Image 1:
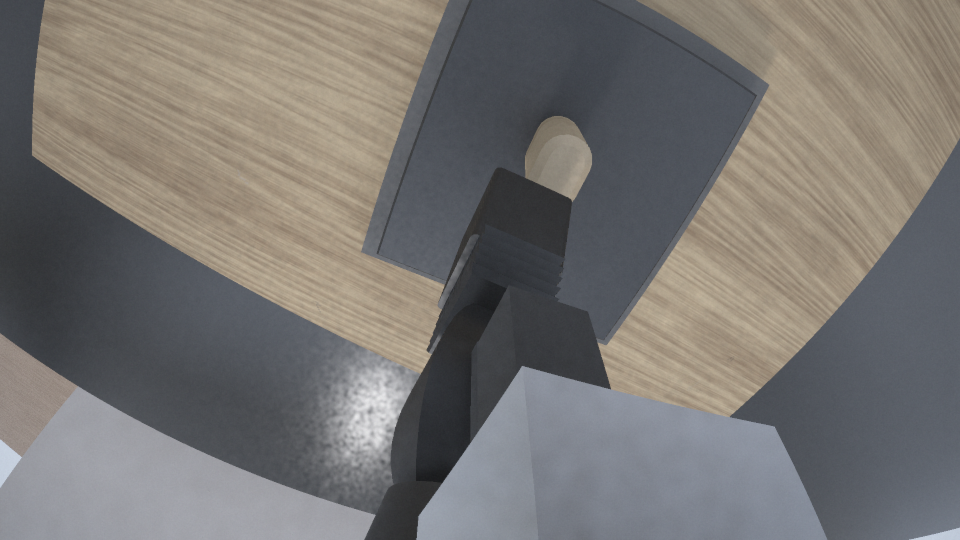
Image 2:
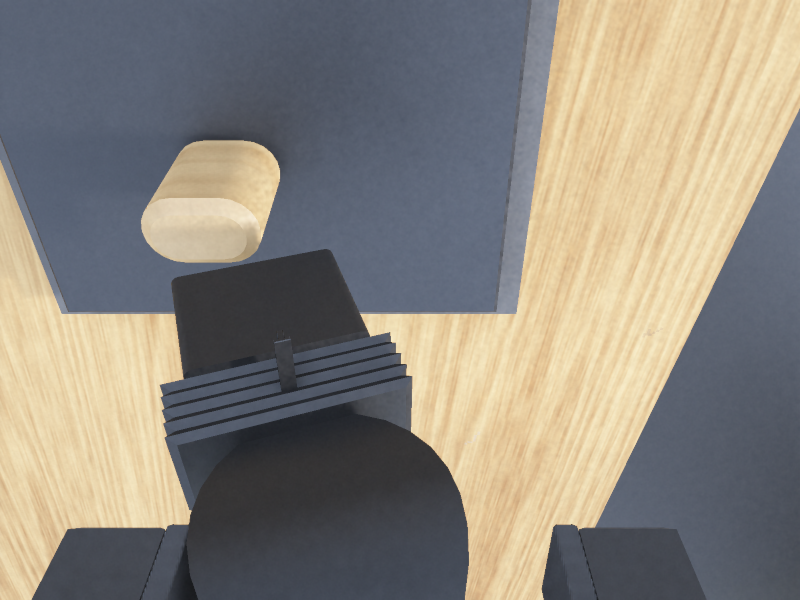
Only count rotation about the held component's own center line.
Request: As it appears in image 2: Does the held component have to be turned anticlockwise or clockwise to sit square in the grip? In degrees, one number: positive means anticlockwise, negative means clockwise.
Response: 0

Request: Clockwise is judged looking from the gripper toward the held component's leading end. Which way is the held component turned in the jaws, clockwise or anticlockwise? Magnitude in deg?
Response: 0 deg
